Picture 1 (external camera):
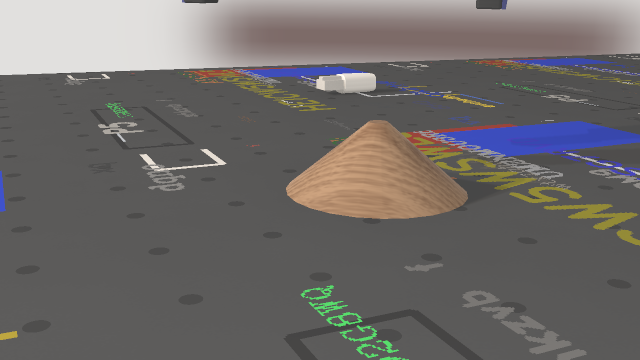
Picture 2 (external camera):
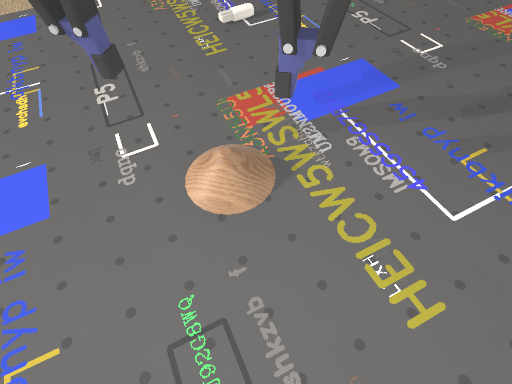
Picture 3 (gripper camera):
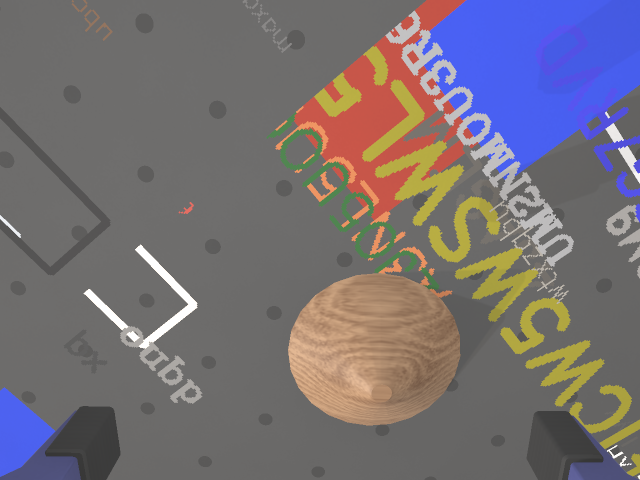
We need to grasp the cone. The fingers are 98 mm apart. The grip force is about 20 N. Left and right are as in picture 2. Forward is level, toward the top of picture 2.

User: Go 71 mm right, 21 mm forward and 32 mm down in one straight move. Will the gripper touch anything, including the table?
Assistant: No.
